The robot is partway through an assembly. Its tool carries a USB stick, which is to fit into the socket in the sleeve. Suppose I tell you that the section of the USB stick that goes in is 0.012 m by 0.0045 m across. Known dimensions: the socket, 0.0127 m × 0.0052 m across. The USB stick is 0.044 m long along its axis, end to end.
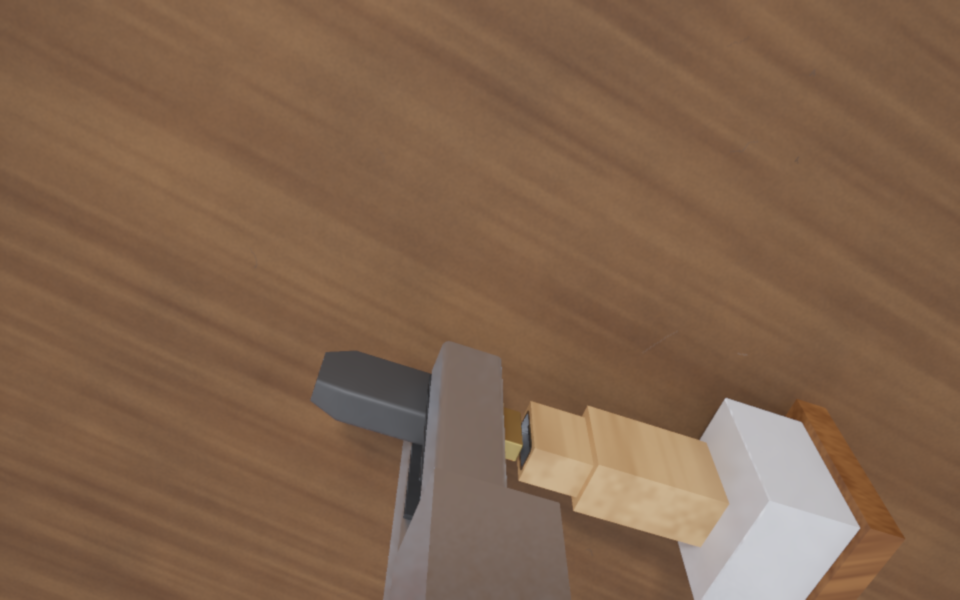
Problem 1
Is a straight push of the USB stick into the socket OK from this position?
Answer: Yes. It's lined up and straight, so push it straight in.
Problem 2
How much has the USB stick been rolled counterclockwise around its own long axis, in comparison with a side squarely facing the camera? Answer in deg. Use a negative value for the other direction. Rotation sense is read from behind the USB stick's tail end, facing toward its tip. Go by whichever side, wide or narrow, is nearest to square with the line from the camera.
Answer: -35
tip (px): (518, 436)
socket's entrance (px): (524, 439)
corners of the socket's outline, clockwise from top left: (527, 412), (530, 449), (521, 468), (519, 430)
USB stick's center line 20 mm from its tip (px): (429, 409)
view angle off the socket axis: 75°
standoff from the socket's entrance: 1.5 mm
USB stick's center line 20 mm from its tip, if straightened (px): (429, 409)
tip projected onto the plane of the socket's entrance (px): (524, 438)
